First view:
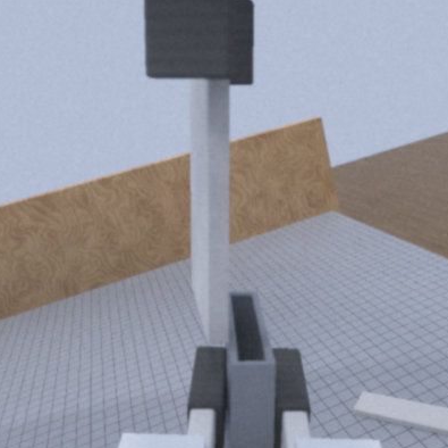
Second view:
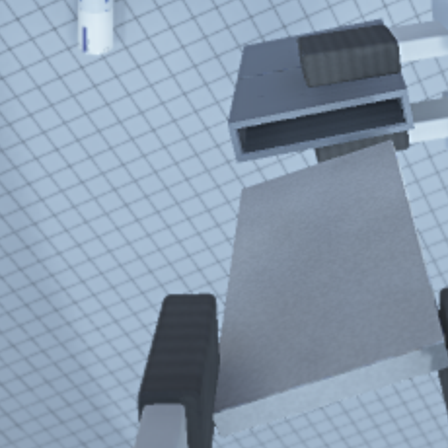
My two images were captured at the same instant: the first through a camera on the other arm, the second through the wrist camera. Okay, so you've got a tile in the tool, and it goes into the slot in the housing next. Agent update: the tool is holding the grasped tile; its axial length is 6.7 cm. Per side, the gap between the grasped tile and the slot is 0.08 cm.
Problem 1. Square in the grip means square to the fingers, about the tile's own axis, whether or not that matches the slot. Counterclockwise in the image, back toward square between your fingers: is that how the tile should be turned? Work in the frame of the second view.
No
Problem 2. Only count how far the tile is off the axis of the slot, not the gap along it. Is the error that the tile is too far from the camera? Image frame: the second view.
Yes
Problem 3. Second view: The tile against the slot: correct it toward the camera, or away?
toward the camera
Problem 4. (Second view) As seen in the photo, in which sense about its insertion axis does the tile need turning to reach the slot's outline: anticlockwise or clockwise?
clockwise
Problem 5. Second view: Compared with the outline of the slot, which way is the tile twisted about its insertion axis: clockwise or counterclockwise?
It's twisted counterclockwise.
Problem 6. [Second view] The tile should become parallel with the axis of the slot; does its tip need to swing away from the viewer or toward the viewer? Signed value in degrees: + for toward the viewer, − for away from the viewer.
0
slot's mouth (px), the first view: (246, 322)
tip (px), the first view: (207, 311)
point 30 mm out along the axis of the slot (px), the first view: (247, 202)
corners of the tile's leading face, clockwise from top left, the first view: (191, 286), (206, 285), (228, 343), (208, 344)
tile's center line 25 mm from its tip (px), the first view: (207, 212)
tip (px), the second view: (319, 172)
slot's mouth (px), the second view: (321, 126)
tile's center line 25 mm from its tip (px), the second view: (322, 233)
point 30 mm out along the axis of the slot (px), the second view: (325, 192)
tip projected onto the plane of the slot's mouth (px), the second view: (319, 168)
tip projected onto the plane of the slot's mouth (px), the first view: (207, 318)
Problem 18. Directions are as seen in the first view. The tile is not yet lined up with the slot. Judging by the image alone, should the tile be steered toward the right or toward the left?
Toward the right
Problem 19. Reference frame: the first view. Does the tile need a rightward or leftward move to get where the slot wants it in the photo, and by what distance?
Rightward, 9.5 mm
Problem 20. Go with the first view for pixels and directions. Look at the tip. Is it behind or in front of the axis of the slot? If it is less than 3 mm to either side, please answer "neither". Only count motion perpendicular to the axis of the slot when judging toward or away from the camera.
neither
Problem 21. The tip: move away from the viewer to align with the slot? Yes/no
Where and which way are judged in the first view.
no
